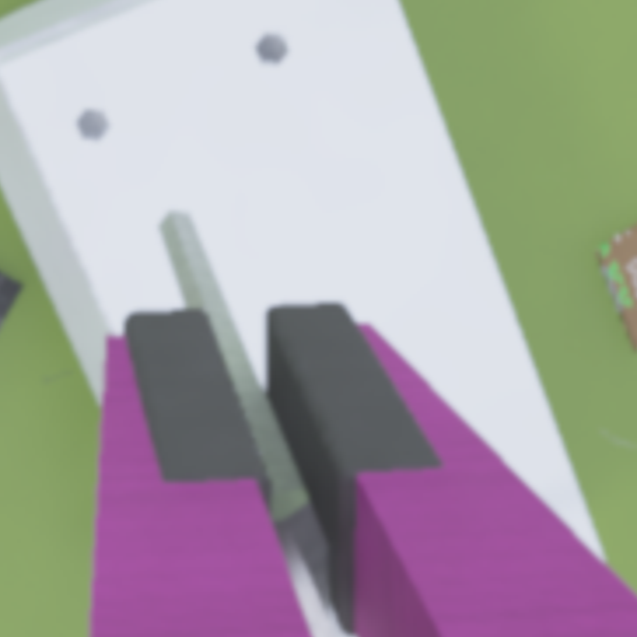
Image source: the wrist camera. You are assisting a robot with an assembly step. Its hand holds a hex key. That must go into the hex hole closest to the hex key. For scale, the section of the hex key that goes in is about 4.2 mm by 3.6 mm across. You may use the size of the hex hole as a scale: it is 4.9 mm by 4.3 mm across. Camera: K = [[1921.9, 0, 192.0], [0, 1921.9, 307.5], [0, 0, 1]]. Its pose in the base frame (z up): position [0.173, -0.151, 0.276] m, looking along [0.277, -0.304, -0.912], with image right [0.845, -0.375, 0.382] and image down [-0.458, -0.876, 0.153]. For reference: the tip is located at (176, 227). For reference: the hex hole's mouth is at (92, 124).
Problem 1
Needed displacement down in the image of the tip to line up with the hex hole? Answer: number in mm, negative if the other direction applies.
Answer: +1.6
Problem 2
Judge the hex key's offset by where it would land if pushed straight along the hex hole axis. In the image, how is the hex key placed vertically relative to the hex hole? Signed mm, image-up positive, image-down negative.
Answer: +1.6 mm
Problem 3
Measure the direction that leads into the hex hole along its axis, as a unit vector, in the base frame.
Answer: [0.31, 0.00, -0.95]
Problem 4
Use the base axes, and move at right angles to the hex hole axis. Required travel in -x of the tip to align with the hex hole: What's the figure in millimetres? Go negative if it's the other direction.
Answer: +5.5
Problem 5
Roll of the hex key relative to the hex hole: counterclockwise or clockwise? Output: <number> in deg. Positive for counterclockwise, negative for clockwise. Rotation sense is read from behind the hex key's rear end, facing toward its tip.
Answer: 0
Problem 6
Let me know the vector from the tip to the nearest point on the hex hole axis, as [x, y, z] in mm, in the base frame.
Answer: [-5.5, 0.6, -1.8]
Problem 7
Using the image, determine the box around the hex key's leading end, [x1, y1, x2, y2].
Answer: [157, 209, 196, 245]
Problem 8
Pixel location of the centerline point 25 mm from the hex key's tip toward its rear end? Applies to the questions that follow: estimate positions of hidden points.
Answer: (202, 295)
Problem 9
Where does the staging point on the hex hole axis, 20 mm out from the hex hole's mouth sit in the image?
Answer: (100, 157)
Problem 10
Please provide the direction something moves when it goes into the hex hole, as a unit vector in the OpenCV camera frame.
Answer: [-0.10, -0.29, 0.95]
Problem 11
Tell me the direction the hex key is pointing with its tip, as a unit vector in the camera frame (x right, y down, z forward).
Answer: [-0.10, -0.29, 0.95]
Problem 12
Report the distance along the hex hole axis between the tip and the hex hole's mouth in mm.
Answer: Hard to tell when looking along the axis: about 40 to 66 mm. A look from the side would help.
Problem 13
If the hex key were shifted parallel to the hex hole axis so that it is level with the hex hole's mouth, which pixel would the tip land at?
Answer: (134, 111)
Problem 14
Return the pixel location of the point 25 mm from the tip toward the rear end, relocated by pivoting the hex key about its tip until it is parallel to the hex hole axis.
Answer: (202, 296)
